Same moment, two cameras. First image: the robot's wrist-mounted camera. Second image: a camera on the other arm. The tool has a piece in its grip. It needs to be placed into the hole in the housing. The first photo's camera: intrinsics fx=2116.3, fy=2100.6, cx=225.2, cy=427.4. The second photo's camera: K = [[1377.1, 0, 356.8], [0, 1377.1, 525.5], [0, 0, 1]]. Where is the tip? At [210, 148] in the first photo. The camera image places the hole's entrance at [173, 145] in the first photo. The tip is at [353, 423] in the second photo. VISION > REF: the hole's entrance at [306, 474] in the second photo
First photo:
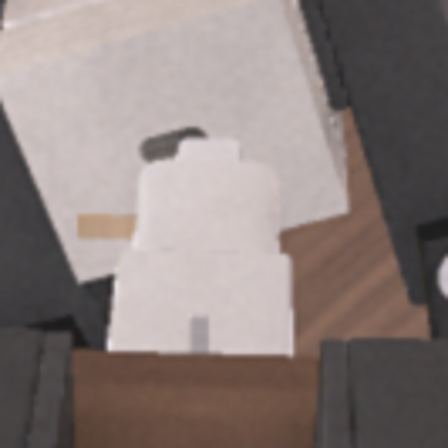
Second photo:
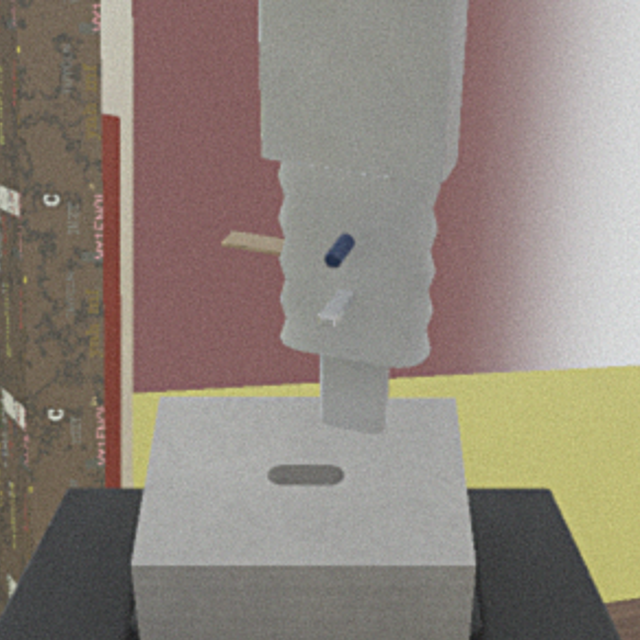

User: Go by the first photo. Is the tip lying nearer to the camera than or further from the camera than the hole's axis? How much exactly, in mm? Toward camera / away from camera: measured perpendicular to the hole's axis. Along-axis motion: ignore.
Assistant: Nearer, 2 mm
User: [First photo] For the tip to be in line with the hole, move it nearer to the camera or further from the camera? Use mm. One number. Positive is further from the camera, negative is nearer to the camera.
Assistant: +2
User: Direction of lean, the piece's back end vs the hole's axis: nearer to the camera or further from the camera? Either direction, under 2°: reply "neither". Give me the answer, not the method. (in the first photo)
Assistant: Nearer
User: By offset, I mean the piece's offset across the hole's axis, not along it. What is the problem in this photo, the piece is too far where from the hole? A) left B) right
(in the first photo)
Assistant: B
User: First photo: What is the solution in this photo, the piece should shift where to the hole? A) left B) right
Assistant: A
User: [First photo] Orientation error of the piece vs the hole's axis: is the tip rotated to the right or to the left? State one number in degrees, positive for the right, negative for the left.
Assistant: 0
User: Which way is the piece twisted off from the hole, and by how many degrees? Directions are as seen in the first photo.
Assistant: Clockwise, 19°
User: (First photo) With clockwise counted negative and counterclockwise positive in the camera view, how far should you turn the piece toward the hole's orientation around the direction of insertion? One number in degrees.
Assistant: +19°
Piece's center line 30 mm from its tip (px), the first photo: [197, 430]
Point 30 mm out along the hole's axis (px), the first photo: [155, 438]
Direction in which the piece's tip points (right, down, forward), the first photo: [0.02, -0.56, 0.83]
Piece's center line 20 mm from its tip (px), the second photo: [361, 65]
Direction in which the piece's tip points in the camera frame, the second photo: [-0.02, 0.80, 0.60]
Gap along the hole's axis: 3 mm
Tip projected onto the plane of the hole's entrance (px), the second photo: [352, 467]
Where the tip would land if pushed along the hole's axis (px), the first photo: [211, 124]
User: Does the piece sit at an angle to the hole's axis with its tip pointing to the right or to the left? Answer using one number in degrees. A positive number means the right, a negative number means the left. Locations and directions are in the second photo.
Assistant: 0
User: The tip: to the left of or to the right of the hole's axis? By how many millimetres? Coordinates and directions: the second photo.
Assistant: Right, 3 mm
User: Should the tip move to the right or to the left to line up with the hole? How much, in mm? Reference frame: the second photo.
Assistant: Left, 3 mm
